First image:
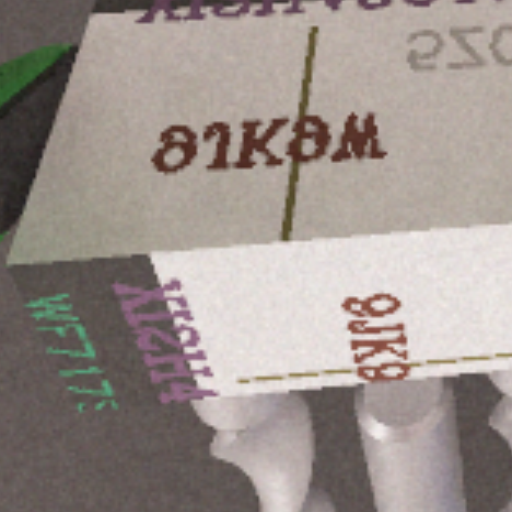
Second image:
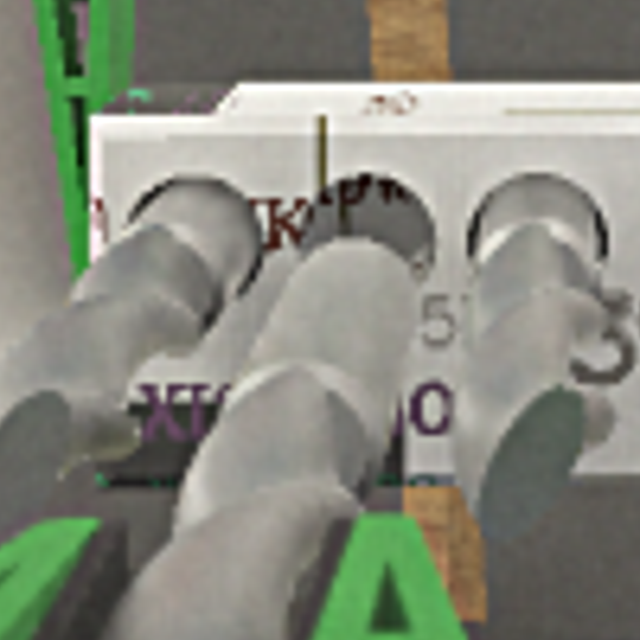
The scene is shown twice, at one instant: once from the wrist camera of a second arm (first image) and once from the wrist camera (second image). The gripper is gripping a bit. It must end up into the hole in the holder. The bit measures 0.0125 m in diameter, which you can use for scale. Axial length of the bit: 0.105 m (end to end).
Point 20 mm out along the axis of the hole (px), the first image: (390, 364)
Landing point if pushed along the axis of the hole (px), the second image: (375, 245)
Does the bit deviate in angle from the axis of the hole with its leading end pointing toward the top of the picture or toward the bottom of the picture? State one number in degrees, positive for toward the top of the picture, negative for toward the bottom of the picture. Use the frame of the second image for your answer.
0
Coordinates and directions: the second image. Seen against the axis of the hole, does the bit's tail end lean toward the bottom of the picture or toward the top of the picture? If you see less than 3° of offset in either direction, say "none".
none
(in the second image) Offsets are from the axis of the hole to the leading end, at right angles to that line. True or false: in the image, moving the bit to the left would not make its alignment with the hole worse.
True
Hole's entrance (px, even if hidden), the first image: (375, 275)
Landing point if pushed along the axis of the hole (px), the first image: (383, 272)
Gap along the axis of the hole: 26.5 mm
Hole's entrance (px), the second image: (366, 243)
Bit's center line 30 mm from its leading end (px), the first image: (420, 491)
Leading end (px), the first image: (402, 387)
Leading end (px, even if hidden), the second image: (354, 302)
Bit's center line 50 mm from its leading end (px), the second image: (293, 461)
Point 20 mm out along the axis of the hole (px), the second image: (349, 284)
